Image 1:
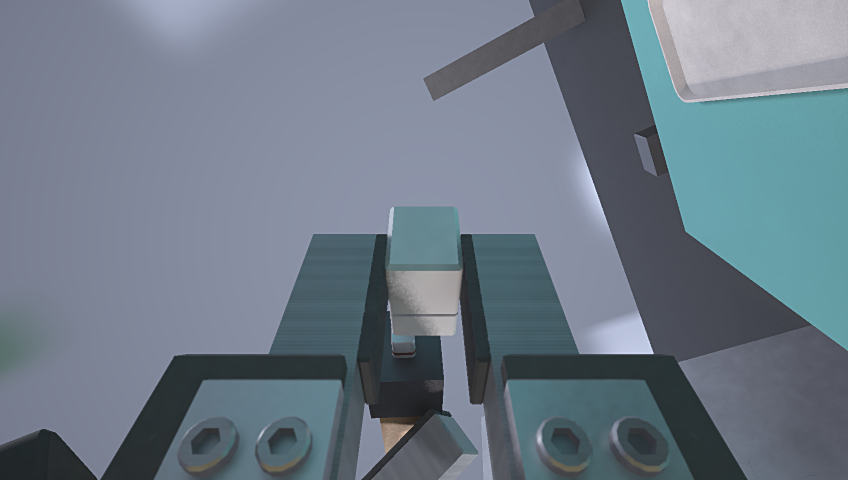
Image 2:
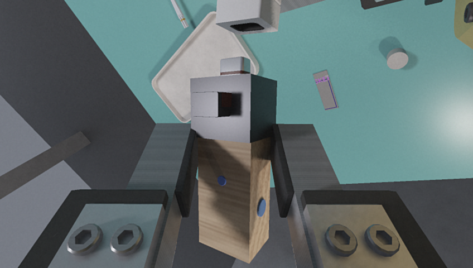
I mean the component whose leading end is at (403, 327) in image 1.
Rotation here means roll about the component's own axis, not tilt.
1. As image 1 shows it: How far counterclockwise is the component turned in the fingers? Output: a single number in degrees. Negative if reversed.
-32
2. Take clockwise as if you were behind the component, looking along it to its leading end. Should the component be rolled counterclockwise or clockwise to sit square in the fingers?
Clockwise
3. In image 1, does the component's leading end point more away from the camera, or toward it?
Toward
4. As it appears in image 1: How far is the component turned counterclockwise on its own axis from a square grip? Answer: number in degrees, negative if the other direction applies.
-32
